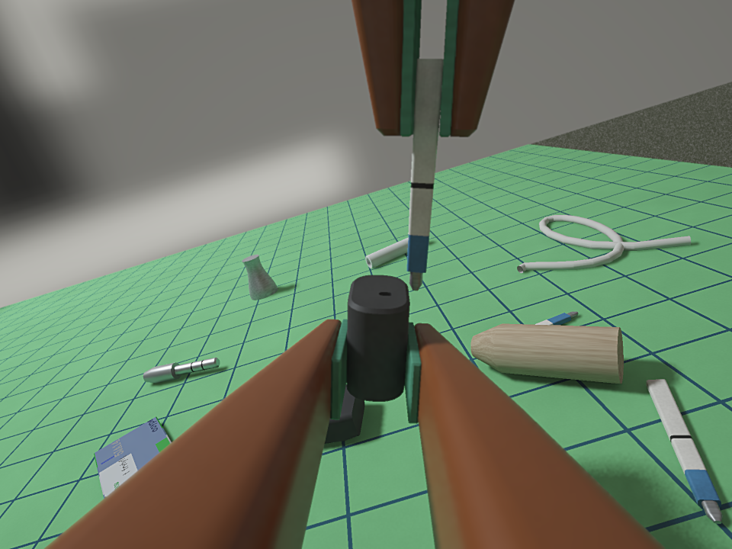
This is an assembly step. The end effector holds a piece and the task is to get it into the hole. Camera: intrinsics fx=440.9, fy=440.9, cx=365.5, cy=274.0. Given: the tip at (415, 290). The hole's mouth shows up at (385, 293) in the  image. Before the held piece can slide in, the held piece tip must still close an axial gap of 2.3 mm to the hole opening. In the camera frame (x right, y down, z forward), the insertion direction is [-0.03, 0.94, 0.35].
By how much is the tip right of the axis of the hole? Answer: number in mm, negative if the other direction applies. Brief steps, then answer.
Tip at (415, 290), hole at (385, 293)
Gap along the axis ≈ 2.3 mm
Pushed straight in, it lands at (414, 297)
Its miss has a component of 29.3 px right
Scale that way ≈ 3.61 px/mm
Offset = 29.3 / 3.61 = 8.1 mm
Answer: +8.1
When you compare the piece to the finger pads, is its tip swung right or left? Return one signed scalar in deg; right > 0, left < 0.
-1
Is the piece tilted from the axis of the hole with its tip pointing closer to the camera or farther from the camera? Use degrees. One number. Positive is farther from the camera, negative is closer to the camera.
-1
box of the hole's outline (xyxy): [378, 292, 392, 295]
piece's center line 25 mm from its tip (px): (421, 198)
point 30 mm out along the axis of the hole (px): (390, 186)
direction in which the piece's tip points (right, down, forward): [-0.03, 0.94, 0.34]
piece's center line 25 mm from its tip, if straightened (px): (421, 199)
